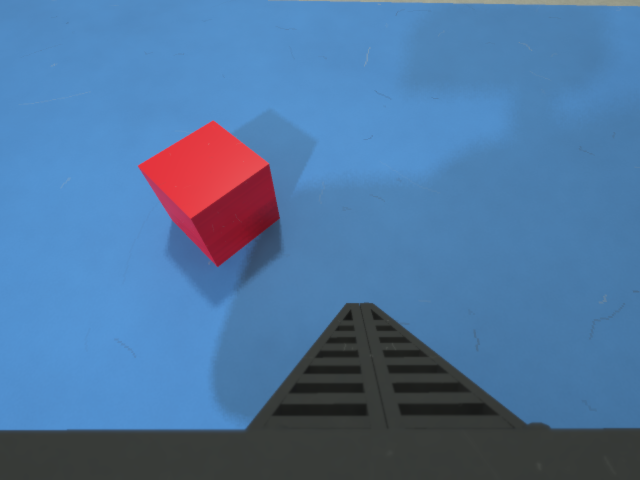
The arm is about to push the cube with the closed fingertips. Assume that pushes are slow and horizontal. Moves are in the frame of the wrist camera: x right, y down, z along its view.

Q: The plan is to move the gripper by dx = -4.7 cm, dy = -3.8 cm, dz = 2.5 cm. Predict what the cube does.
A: It slides along with almost no turn.

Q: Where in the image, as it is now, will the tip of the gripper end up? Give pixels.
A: (227, 206)
